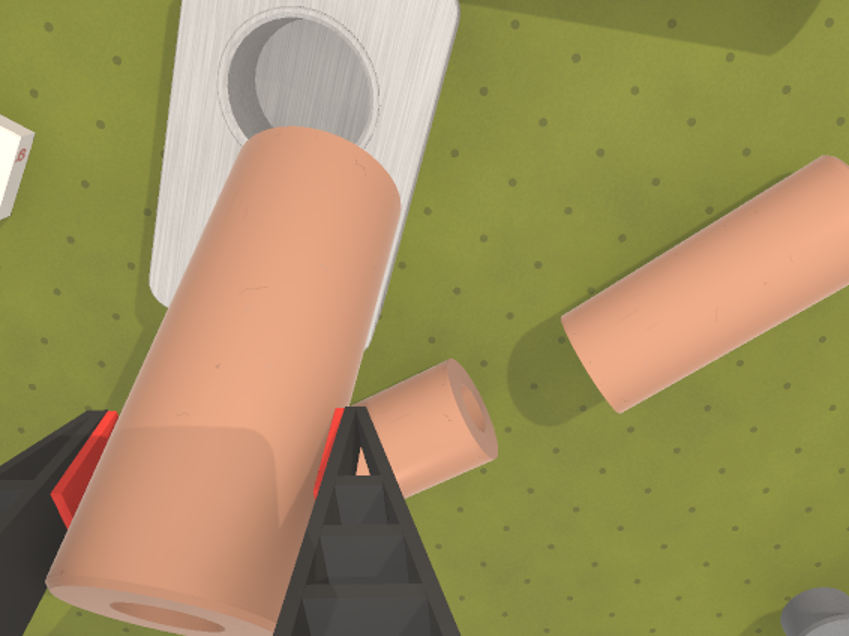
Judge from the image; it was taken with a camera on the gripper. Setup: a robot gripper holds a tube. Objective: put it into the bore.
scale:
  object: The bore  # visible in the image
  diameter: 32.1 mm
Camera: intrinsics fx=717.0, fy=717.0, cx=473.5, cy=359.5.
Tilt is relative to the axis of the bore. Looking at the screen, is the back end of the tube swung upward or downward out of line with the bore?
downward
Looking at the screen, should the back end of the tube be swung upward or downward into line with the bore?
upward
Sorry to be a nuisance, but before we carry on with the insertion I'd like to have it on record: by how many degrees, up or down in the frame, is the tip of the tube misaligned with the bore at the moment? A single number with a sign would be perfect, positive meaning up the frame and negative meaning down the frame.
+33°
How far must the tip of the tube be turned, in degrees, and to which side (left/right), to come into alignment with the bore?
8 degrees, left
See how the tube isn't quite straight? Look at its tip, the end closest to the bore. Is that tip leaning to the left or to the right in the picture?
Right
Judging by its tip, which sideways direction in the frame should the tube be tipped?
Left
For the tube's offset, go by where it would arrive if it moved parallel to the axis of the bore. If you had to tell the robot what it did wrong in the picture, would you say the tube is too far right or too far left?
I'd say it's too far right.
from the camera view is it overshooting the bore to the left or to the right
to the right
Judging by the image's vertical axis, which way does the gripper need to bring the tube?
Up
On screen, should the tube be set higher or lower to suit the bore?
higher
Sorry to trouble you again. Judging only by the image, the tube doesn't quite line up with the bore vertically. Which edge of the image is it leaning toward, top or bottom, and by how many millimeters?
Bottom, 14 mm
